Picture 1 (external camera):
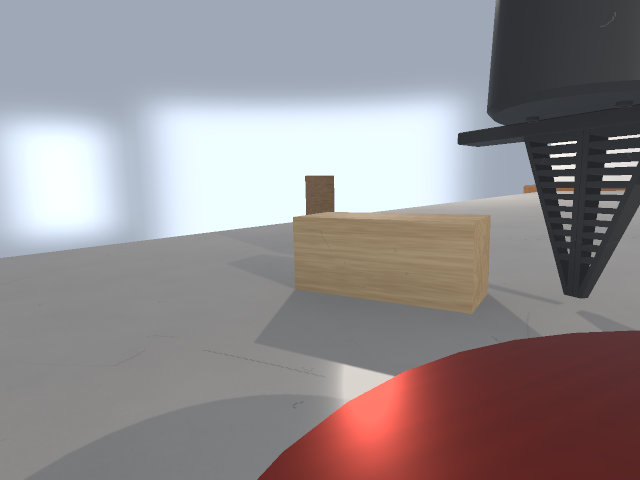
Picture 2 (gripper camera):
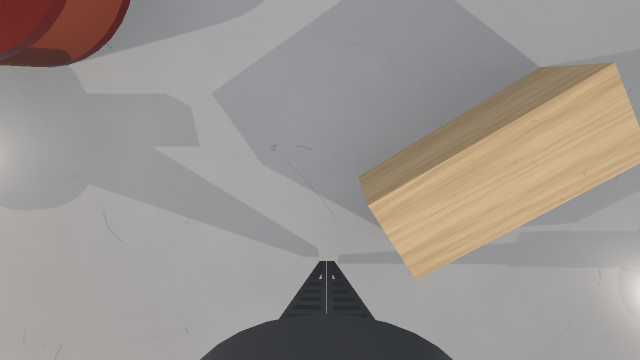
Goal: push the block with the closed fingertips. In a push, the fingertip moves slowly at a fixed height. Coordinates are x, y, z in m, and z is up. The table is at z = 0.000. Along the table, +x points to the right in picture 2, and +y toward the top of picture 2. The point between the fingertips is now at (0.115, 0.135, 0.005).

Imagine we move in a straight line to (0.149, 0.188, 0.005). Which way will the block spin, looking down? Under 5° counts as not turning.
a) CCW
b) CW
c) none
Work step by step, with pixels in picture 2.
The push goes from (326, 265) to (408, 155).
In picture 2, it goes mostly up.
The center of mass is at (481, 168). Projected to the push's height, it's at (466, 160).
The push's line passes left of the center of mass.
Pushing up, left of the center of mass, turns it clockwise.
Answer: b

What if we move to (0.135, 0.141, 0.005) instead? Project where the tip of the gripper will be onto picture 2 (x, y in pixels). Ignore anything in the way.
(370, 254)
